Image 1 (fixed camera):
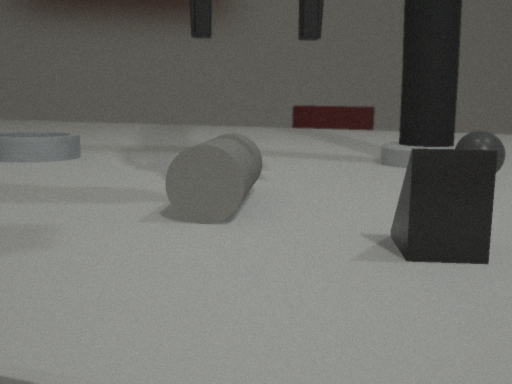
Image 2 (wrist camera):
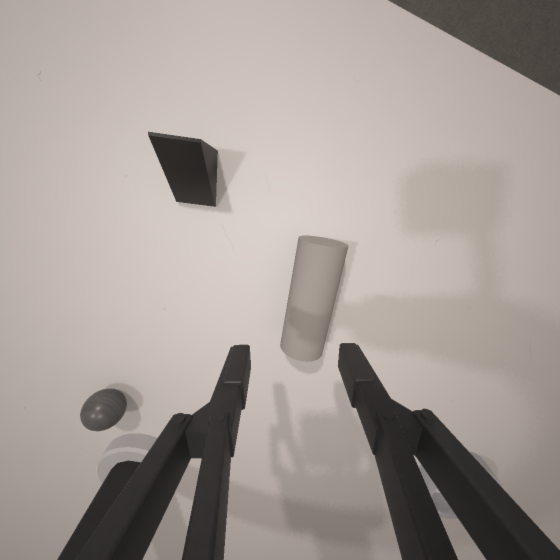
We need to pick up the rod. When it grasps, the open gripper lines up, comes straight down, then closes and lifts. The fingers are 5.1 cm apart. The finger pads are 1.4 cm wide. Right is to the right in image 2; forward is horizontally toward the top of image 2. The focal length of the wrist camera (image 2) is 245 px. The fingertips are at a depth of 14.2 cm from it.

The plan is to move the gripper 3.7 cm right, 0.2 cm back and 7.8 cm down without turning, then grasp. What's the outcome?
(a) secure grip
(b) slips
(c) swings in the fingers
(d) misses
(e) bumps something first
e

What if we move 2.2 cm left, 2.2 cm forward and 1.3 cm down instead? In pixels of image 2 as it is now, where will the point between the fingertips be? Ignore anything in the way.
[257, 311]

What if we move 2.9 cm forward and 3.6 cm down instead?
[291, 286]
